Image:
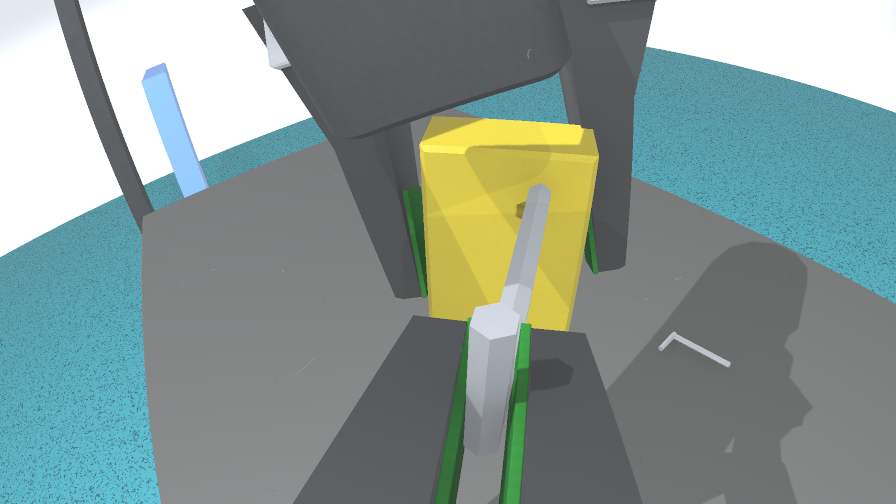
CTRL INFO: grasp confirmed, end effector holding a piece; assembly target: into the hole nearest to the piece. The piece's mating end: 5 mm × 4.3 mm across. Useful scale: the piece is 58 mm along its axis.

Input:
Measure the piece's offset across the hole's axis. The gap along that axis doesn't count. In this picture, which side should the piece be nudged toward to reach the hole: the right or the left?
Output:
It should be nudged toward the left.

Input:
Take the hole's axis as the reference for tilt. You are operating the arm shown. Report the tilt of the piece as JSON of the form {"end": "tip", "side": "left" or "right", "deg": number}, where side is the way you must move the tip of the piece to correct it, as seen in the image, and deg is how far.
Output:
{"end": "tip", "side": "left", "deg": 6.2}

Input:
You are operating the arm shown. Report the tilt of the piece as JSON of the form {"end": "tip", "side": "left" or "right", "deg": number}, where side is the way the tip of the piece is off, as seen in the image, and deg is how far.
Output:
{"end": "tip", "side": "right", "deg": 6.2}

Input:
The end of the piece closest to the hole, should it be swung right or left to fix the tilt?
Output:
It should be swung left.

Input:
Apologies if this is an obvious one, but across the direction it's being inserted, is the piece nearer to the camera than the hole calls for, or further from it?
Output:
nearer
